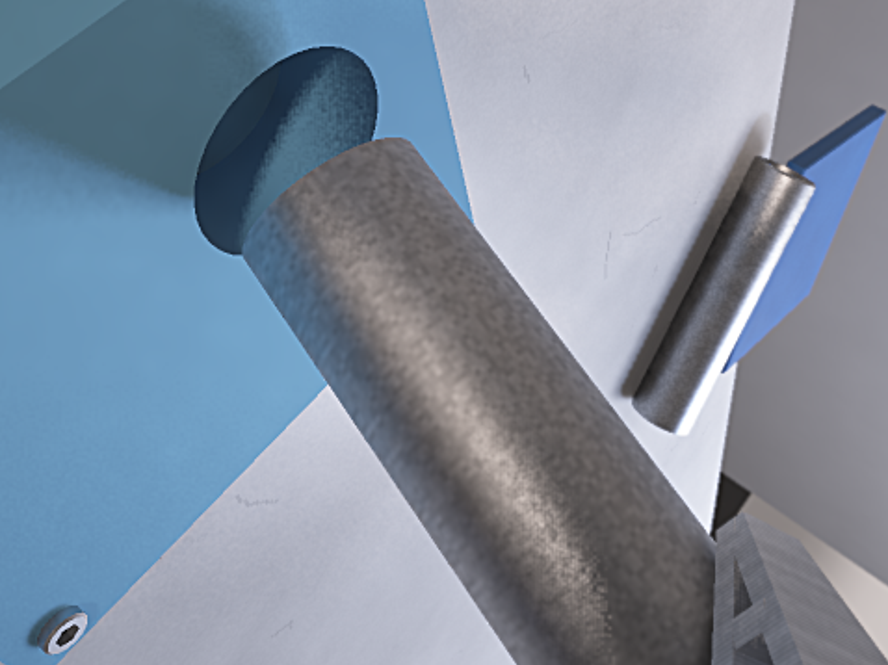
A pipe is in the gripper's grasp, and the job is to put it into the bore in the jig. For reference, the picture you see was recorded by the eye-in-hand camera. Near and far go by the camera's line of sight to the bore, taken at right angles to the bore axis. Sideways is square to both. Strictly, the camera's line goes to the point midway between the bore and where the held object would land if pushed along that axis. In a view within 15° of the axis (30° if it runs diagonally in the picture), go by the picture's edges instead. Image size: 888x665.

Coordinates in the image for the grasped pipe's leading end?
[331, 203]
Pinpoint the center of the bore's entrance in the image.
[292, 153]
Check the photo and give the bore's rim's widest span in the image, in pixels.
238 px
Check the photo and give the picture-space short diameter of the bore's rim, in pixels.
143 px
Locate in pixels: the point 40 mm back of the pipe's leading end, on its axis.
[585, 558]
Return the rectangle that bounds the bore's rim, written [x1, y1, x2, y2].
[193, 46, 377, 255]
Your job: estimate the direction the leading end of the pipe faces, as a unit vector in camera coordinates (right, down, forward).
[-0.61, -0.74, 0.29]
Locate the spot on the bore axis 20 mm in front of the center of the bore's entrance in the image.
[434, 248]
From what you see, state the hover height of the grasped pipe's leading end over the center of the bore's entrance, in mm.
9.6 mm
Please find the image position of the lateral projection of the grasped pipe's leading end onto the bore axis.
[358, 197]
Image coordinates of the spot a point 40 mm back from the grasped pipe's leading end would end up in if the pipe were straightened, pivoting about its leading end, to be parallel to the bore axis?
[674, 440]
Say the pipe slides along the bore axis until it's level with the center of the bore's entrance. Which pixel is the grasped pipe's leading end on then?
[265, 157]
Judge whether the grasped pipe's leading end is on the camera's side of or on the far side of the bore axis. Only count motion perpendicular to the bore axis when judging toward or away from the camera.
Camera's side
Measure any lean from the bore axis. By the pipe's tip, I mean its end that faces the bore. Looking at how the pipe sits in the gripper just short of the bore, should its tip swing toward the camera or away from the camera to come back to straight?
Its tip should swing 12° away from the camera.
